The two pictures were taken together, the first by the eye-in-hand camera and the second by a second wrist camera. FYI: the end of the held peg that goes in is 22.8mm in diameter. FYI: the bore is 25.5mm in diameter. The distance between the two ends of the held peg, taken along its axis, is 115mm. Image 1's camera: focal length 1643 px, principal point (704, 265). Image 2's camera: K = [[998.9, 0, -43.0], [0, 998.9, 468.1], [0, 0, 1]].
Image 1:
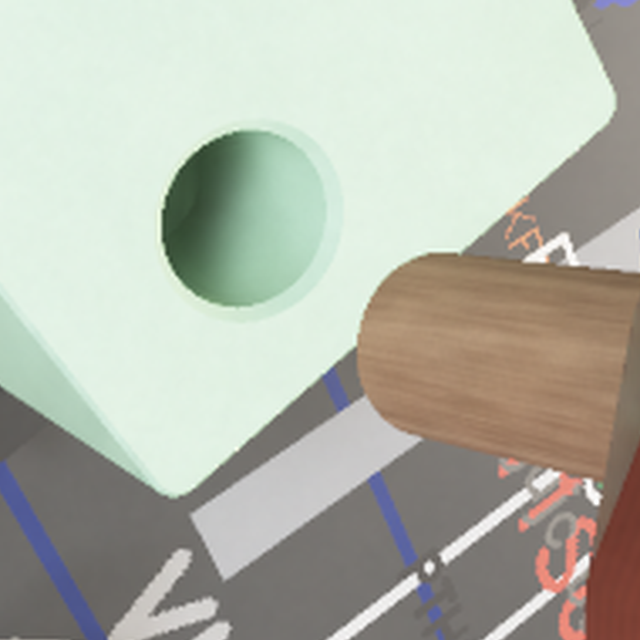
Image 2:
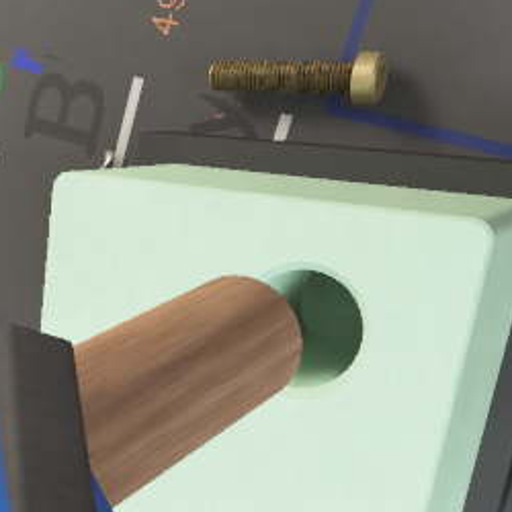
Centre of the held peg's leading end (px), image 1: (437, 344)
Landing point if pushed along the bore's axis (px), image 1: (258, 269)
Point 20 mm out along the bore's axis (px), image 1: (327, 249)

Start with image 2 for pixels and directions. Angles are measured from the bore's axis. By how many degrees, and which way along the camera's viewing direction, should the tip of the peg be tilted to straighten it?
8° away from the camera

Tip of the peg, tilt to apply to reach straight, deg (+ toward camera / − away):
-8°
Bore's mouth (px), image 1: (253, 221)
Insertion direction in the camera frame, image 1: [-0.68, -0.20, 0.70]
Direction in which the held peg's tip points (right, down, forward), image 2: [0.65, -0.36, 0.67]
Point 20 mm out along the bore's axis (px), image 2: (264, 347)
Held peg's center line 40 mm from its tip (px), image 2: (112, 413)
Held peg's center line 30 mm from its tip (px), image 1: (592, 372)
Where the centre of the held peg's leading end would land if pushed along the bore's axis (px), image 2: (319, 304)
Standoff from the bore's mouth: 45 mm
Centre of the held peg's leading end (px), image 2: (238, 340)

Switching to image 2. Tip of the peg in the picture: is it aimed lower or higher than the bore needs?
higher

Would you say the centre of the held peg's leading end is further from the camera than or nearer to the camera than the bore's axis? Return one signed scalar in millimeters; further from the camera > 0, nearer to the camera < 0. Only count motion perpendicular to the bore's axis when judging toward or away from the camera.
-6

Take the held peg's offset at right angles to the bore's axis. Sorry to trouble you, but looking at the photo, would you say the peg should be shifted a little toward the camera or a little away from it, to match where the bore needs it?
away
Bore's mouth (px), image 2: (298, 331)

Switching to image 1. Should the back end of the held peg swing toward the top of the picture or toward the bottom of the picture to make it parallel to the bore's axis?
Down

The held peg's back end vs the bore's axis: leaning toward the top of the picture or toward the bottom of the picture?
Up
